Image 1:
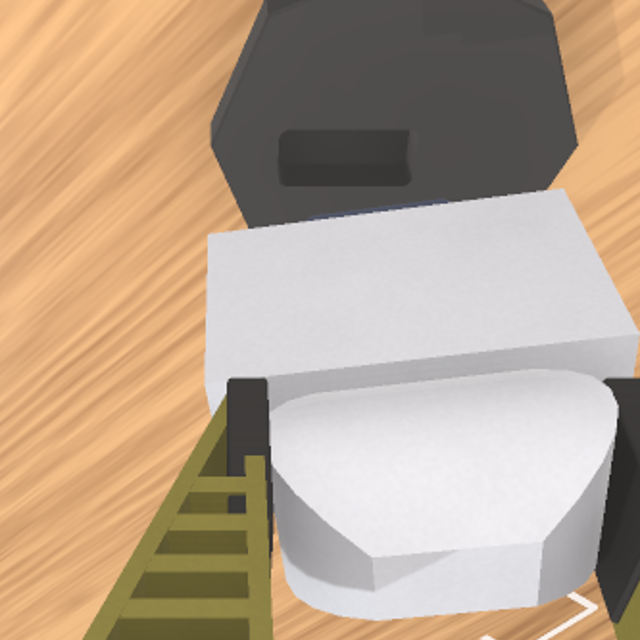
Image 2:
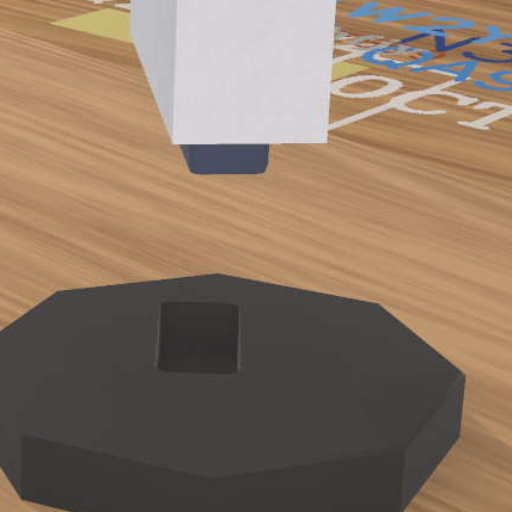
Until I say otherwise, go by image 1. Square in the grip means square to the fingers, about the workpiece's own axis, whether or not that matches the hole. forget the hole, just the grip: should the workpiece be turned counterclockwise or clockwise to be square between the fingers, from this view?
clockwise
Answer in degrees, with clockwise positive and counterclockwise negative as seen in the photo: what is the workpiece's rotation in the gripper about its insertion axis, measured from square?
-8.5°
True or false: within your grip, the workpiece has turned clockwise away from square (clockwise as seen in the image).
False
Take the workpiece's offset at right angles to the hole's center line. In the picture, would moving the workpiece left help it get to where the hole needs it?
Yes
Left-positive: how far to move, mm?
2.7 mm
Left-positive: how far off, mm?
-2.7 mm
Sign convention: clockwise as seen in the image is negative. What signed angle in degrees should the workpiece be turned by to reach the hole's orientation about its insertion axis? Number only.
-8.5
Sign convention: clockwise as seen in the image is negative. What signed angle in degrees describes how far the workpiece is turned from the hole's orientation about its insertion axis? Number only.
8.5
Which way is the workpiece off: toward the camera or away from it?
Toward the camera, 0.8 mm.
